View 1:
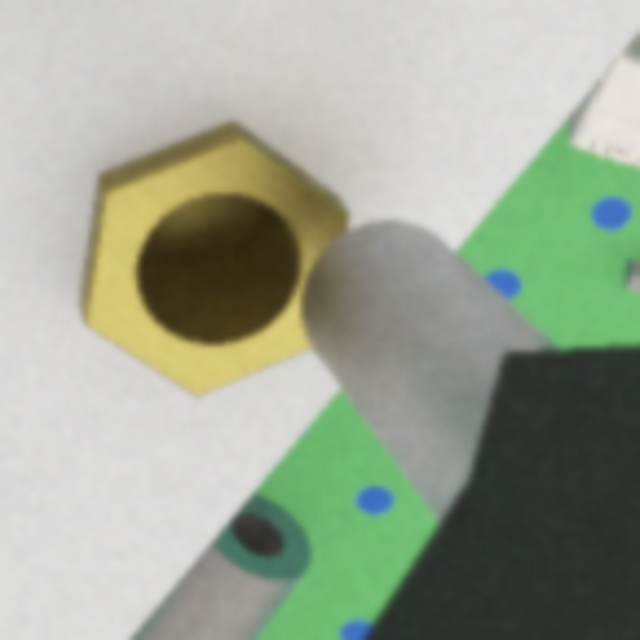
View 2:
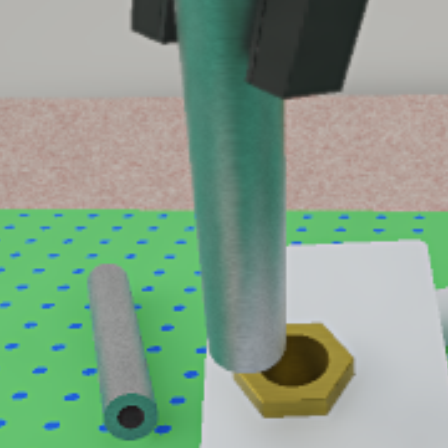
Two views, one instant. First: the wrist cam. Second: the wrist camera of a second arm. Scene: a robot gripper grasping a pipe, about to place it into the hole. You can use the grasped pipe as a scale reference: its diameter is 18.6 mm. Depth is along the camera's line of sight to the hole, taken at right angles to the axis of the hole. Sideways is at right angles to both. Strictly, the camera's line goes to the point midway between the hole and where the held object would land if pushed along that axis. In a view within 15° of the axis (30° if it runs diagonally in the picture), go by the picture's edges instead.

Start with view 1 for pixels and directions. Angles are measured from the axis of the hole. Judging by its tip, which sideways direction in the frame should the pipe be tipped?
Right
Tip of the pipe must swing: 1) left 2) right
2
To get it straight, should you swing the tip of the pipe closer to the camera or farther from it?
closer
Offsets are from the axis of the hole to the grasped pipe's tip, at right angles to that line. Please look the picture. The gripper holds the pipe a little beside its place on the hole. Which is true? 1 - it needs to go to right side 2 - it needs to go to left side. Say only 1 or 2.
2
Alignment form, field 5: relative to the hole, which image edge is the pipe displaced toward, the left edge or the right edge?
Right edge
